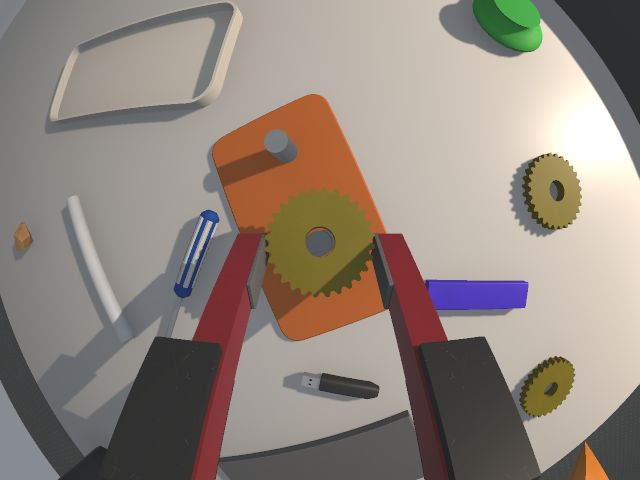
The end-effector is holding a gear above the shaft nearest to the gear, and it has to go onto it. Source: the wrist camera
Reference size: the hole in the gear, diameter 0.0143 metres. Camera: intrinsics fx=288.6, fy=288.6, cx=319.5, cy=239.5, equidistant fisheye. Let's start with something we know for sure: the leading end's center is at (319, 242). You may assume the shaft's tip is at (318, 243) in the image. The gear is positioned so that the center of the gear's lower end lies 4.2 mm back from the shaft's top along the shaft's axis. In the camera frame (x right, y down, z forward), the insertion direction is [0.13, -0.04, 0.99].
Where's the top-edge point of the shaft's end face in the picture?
(318, 230)
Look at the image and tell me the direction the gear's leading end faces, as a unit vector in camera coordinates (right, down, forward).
[0.00, 0.05, 1.00]
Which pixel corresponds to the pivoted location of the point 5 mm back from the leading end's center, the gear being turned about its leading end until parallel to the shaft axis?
(318, 243)
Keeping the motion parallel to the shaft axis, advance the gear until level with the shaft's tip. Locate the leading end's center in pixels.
(321, 242)
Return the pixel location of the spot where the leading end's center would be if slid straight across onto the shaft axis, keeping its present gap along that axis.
(317, 244)
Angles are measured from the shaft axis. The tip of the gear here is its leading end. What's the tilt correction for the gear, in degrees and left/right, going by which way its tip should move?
7° right
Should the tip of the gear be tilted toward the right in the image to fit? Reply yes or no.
yes
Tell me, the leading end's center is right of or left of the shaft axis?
Right
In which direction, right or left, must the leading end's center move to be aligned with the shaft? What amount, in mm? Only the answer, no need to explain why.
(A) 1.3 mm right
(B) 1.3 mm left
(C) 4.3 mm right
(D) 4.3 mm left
B
